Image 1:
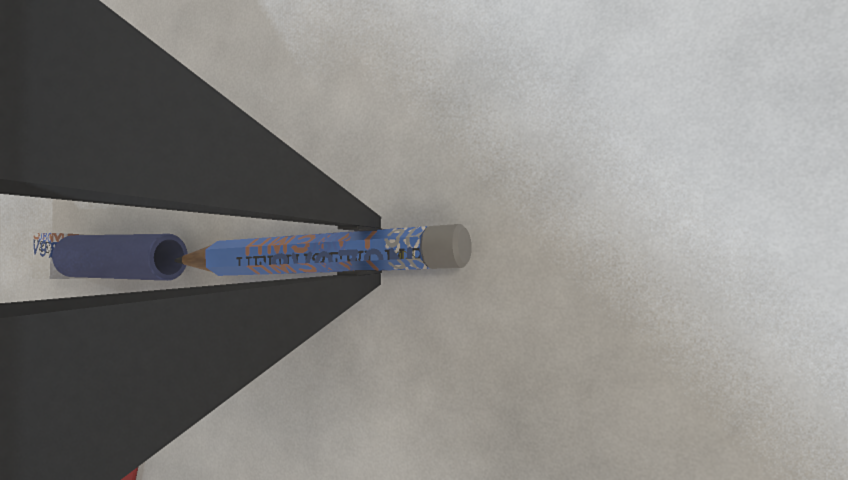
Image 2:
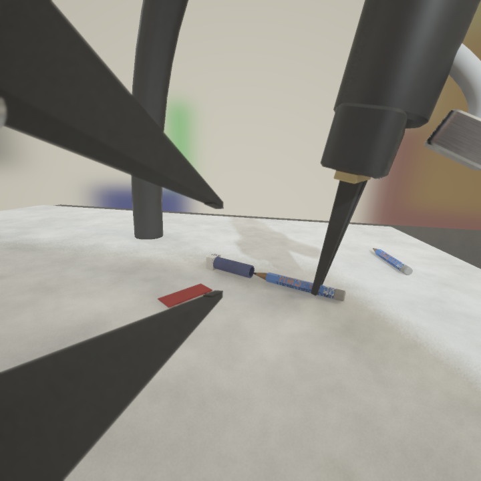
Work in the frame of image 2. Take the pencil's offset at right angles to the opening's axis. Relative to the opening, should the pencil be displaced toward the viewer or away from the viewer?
Away from the viewer

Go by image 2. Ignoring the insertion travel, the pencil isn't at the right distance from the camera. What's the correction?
Move it farther from the camera.

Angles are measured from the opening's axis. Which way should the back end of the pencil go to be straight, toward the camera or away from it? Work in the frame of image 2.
Toward the camera, by 3°.

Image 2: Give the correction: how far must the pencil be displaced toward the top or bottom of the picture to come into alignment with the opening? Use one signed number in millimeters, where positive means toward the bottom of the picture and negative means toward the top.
-0.9 mm

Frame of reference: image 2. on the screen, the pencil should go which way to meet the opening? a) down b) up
b
